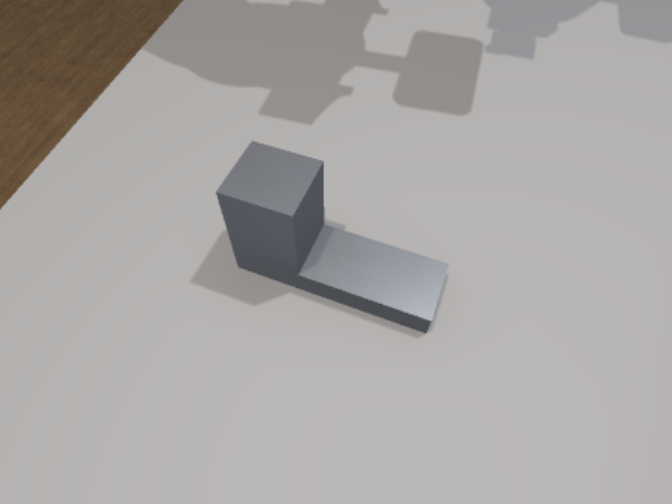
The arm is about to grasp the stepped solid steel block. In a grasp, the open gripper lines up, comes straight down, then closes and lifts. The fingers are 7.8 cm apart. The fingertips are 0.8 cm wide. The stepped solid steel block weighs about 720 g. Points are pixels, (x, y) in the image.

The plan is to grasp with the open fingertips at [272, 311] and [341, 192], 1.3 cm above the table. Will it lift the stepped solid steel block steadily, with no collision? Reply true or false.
true
